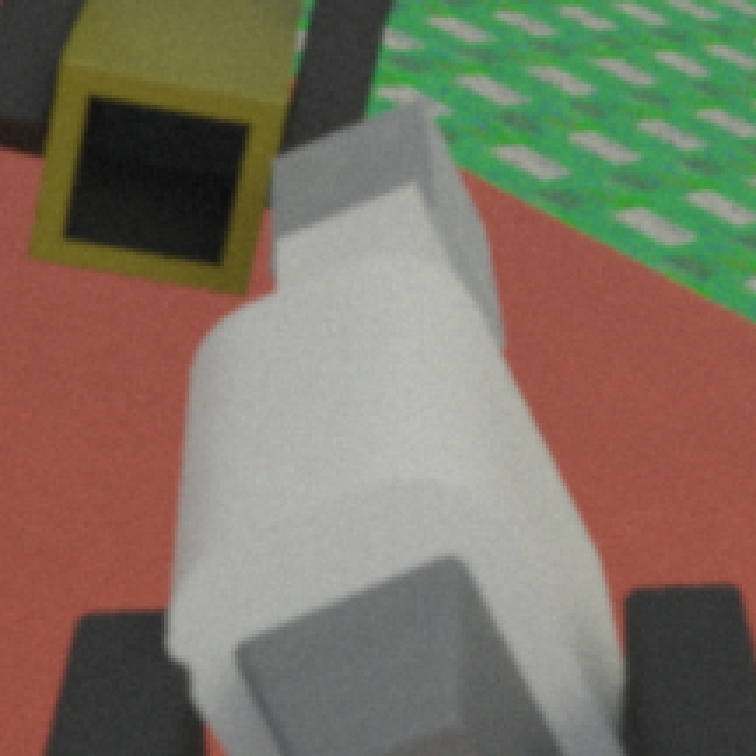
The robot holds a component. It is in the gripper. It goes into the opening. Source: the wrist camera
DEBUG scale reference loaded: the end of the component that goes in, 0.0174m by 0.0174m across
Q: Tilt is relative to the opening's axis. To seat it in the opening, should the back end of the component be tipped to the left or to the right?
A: left
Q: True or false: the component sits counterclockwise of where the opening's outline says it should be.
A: True.
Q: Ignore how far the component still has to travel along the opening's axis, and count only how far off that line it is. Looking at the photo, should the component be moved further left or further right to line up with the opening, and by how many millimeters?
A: Further left, 24 mm
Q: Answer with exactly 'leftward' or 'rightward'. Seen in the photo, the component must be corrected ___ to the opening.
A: leftward
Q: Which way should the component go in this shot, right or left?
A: It should go left.
